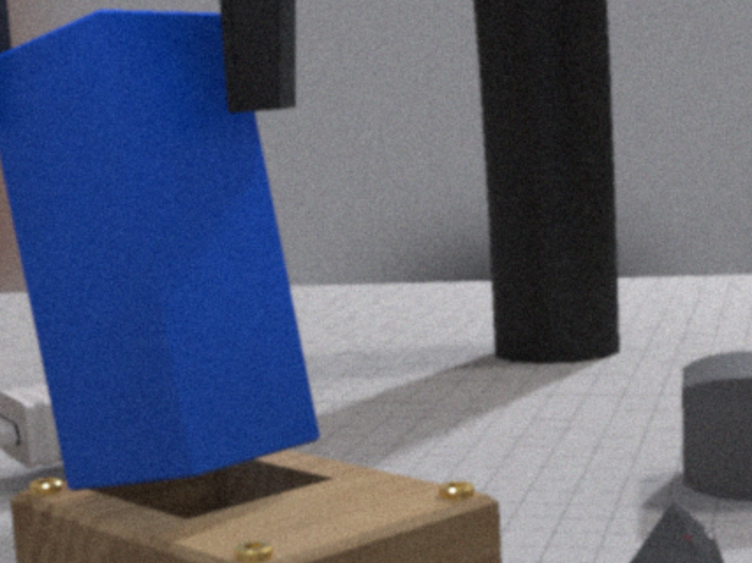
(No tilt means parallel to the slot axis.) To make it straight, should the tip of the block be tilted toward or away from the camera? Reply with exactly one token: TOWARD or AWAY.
AWAY
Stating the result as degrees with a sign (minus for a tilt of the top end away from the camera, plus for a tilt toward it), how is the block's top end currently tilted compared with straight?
-9°
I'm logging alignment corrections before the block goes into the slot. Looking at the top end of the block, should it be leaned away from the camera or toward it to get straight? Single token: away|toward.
toward
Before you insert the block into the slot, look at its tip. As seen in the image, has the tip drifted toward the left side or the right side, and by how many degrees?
The right side, 7 degrees
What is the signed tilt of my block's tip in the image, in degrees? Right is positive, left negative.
7°
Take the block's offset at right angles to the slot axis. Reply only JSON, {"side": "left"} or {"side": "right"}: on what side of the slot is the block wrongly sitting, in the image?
{"side": "left"}
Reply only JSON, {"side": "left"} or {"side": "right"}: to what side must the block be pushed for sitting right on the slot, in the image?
{"side": "right"}
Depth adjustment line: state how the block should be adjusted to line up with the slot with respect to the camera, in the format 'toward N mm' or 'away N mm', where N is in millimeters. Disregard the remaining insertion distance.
away 5.3 mm
